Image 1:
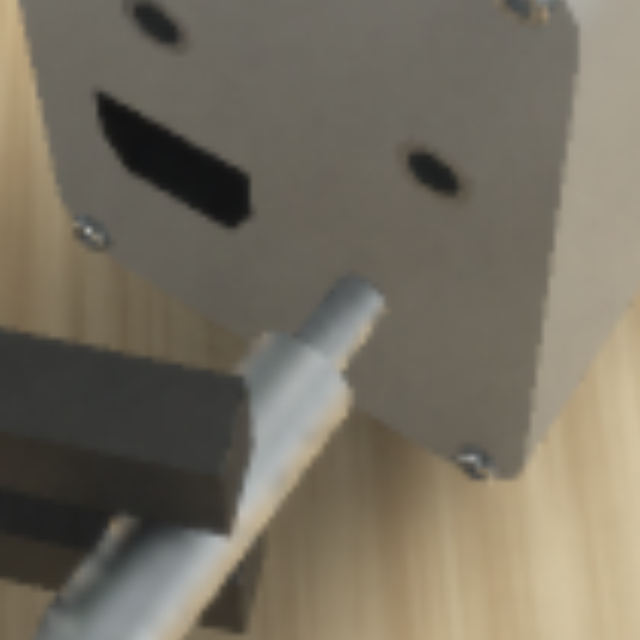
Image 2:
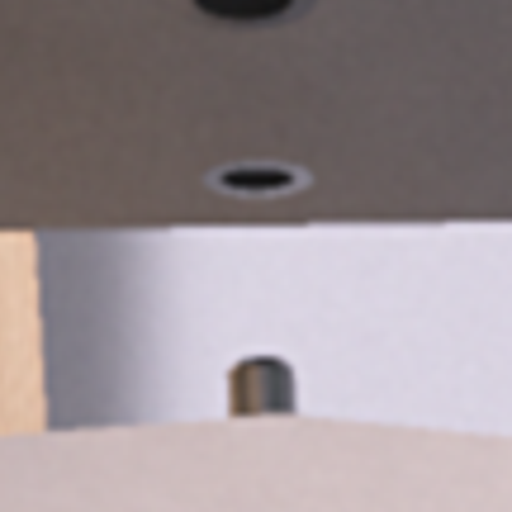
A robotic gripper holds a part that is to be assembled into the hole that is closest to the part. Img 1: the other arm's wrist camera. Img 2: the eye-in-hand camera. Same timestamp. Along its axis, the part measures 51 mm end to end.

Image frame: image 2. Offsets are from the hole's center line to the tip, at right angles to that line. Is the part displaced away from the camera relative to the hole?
Yes

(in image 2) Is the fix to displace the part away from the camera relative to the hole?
No

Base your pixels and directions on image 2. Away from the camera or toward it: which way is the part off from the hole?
away
